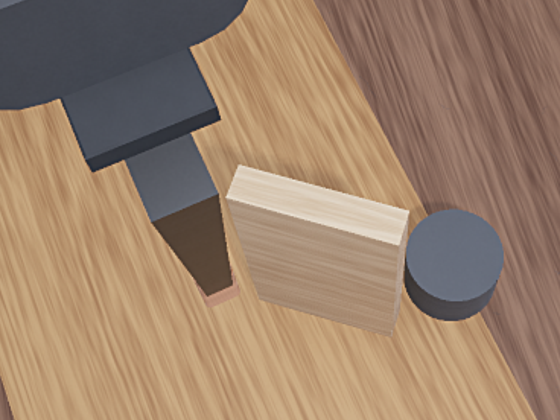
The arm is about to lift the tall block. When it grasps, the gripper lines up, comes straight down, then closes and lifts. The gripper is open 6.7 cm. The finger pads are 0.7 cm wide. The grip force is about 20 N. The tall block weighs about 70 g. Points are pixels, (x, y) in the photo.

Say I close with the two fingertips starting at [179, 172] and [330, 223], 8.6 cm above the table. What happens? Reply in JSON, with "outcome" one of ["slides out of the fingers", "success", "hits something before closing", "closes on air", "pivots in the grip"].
{"outcome": "hits something before closing"}
